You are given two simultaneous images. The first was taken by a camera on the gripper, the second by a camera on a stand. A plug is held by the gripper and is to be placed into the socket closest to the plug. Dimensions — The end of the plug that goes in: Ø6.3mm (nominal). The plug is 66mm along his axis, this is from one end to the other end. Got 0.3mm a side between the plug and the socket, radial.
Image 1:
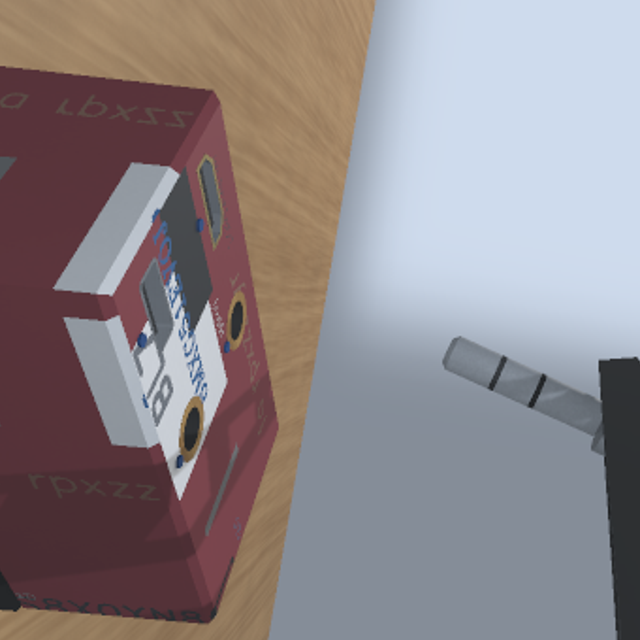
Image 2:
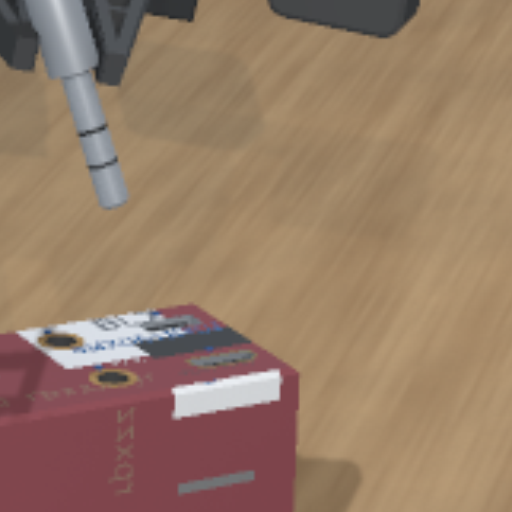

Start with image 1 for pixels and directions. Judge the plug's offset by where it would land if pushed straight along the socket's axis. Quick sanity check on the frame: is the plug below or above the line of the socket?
Below
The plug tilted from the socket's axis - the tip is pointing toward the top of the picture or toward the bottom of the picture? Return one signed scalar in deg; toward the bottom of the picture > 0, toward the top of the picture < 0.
-19
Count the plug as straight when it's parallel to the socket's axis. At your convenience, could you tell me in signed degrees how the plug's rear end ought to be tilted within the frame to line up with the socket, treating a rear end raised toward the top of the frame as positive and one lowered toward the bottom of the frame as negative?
+19°
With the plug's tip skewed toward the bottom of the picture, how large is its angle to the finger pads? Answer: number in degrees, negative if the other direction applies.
-28
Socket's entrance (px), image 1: [236, 320]
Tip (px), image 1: [447, 350]
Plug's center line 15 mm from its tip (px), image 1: [526, 386]
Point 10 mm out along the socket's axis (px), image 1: [294, 326]
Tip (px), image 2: [115, 205]
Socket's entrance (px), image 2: [112, 378]
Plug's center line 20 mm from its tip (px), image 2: [88, 114]
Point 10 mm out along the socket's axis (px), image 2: [114, 332]
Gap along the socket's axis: 36.9 mm
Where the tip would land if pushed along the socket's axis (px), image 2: [110, 373]
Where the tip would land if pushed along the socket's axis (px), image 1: [232, 328]
